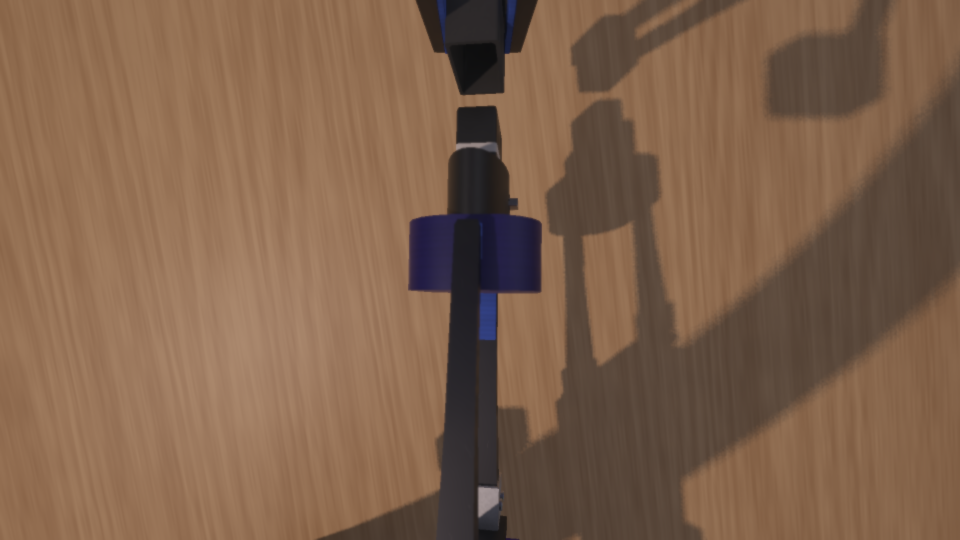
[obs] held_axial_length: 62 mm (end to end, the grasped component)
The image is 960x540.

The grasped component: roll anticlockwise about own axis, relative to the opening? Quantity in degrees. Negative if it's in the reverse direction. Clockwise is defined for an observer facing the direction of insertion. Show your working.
Across its tip, its midline runs from [463, 123] to [498, 122]
Matched to the opening, that would run from [463, 123] to [498, 122]
So it's rolled about 0°
Final answer: 0
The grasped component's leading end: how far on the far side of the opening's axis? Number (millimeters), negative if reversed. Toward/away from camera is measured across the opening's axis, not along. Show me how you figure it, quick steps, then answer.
Tip at [481, 122], opening at [477, 70]
Gap along the axis ≈ 11.6 mm
Pushed straight in, it lands at [481, 92]
Its miss has a component of 21.8 px further from the camera
Scale that way ≈ 1.57 px/mm
Offset = 21.8 / 1.57 = 13.9 mm
Final answer: 13.9
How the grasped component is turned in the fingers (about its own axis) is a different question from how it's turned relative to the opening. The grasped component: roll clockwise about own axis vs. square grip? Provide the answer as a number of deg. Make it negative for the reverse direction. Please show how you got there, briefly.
Across its tip, its midline runs from [463, 123] to [498, 122]
Square in the fingers, that would run from [463, 123] to [498, 122]
So it's rolled about 0°
Final answer: 0
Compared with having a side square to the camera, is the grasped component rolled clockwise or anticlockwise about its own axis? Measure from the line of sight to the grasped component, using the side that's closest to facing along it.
anticlockwise
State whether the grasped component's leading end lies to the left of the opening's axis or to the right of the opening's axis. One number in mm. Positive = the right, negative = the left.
1.5
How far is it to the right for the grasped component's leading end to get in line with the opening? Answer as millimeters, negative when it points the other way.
-1.5
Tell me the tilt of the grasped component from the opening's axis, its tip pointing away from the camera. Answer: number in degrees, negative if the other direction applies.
-2
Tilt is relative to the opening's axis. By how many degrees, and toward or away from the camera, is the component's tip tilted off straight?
2 degrees, toward the camera.
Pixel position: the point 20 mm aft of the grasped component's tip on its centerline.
[480, 176]
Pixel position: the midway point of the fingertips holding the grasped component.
[481, 240]
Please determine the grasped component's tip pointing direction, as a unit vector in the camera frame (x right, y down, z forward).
[0.01, -1.00, 0.07]
